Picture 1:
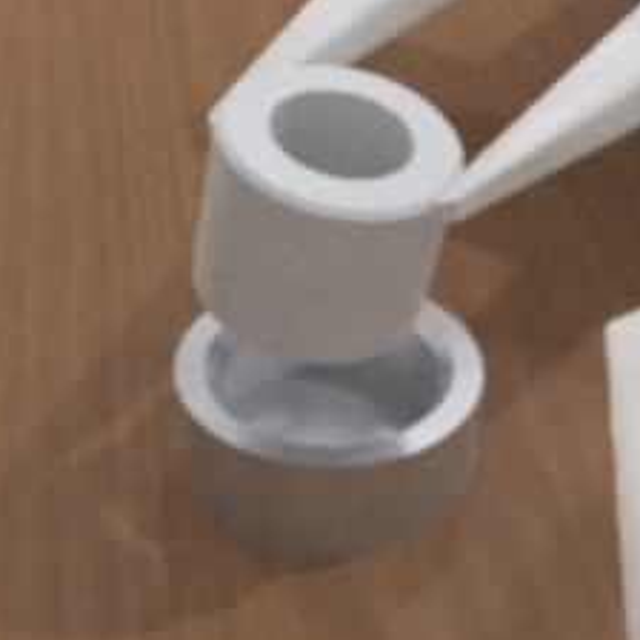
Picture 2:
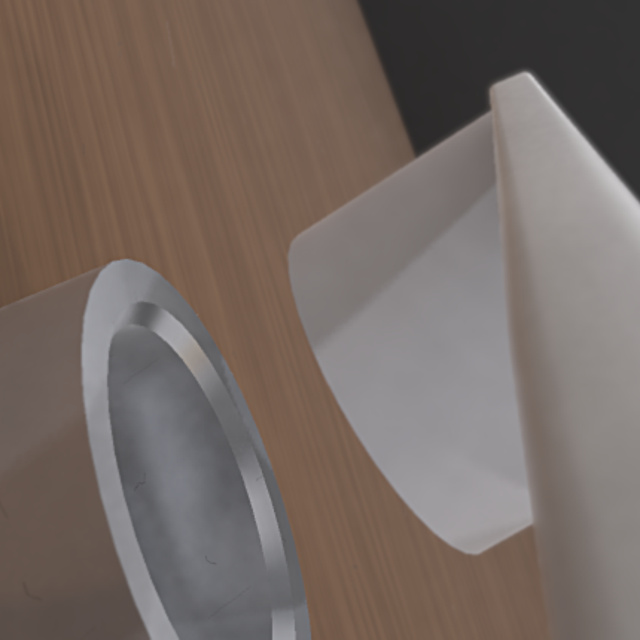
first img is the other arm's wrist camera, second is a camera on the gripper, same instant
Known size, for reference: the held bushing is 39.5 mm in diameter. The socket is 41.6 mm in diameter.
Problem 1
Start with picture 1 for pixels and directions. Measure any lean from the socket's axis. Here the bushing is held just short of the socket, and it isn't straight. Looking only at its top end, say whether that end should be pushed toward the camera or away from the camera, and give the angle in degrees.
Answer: Away from the camera, 7°

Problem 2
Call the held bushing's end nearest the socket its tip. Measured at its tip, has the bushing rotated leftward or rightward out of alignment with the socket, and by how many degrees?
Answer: Leftward, 9°

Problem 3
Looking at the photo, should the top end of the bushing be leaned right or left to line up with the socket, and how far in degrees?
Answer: Left, 9°

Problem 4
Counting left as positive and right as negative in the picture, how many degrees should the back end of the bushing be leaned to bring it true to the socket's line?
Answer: 9°

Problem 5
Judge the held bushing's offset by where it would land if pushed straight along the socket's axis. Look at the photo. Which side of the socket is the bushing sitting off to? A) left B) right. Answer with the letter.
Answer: A

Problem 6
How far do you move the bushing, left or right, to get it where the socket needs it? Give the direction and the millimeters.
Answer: 3.8 mm right

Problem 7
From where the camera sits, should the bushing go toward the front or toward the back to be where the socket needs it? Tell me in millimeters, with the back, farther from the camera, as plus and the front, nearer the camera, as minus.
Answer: +6.2 mm
